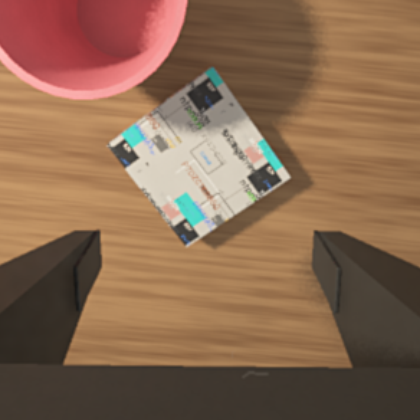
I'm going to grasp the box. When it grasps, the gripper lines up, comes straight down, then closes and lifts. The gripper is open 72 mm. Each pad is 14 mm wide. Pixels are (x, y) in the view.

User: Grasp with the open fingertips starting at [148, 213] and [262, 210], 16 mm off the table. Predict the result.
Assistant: It slips out as the fingers close.
